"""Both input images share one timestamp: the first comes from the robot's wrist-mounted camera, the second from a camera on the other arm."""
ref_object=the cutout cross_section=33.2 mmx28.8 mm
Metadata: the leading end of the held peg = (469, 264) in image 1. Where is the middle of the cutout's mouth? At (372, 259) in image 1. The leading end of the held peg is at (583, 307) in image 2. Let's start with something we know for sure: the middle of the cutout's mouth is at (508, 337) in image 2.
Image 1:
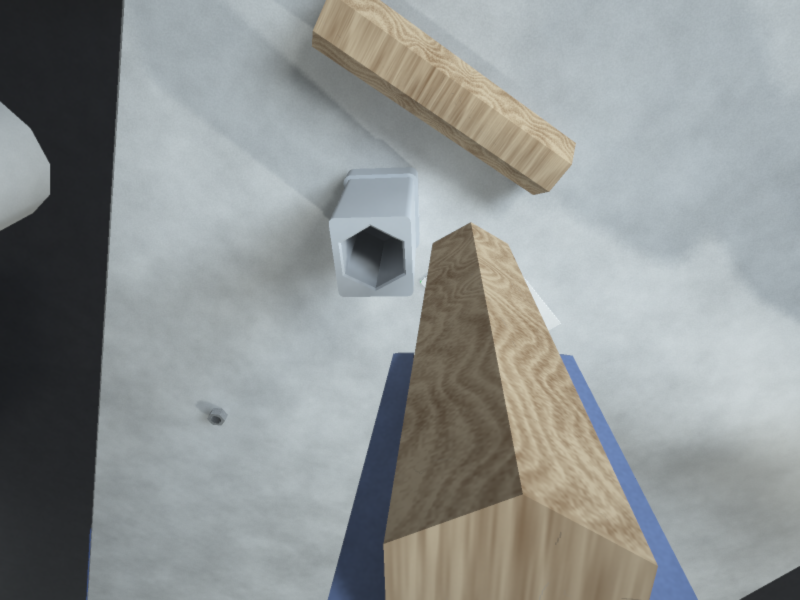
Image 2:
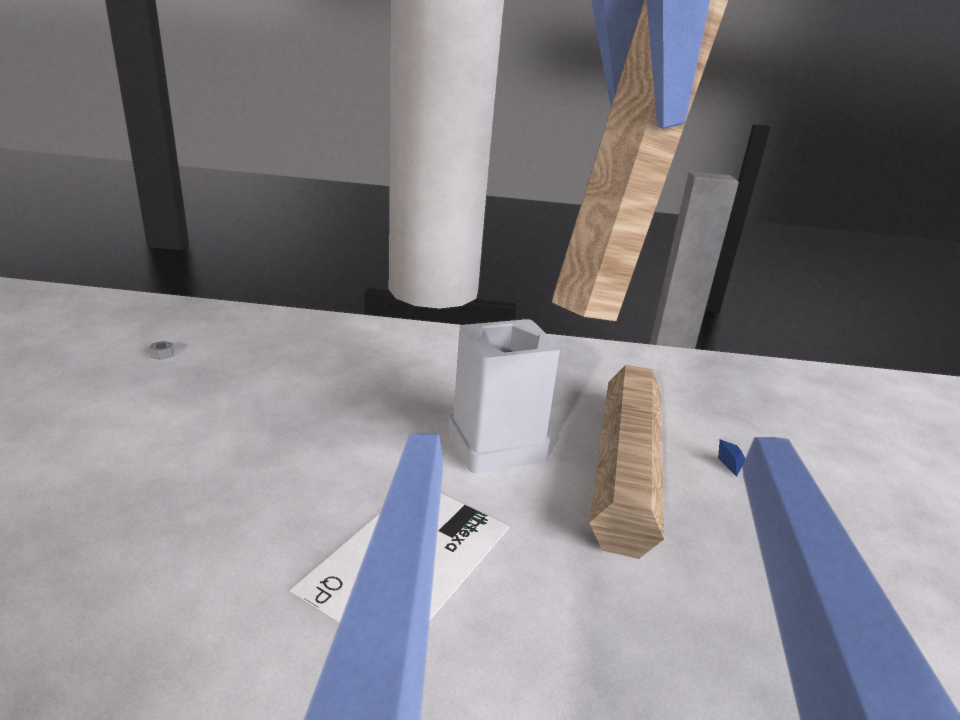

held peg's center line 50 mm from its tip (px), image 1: (475, 314)
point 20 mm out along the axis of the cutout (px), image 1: (368, 280)
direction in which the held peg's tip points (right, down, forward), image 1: [0.11, -0.36, 0.93]
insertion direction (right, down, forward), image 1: [0.05, -0.54, 0.84]
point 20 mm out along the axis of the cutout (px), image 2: (512, 301)
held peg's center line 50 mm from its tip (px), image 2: (620, 194)
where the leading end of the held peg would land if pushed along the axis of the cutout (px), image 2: (572, 373)
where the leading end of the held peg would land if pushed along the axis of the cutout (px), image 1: (463, 228)

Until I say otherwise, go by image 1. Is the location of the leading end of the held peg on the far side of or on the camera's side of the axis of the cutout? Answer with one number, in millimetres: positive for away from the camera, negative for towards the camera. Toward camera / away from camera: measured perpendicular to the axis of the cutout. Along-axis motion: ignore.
-17.5

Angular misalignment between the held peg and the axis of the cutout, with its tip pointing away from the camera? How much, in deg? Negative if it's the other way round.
11

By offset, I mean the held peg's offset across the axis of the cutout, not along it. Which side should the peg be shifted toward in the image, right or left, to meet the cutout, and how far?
Left, 41.1 mm

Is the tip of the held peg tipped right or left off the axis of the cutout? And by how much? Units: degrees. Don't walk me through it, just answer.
right, 3°

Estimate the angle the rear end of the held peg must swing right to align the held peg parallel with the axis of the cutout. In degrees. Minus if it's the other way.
3

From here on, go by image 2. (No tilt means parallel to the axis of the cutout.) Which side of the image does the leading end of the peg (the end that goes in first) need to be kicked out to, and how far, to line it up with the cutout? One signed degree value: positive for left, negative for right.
-9°

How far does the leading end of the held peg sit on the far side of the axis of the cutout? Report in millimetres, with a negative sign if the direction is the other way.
-30.0
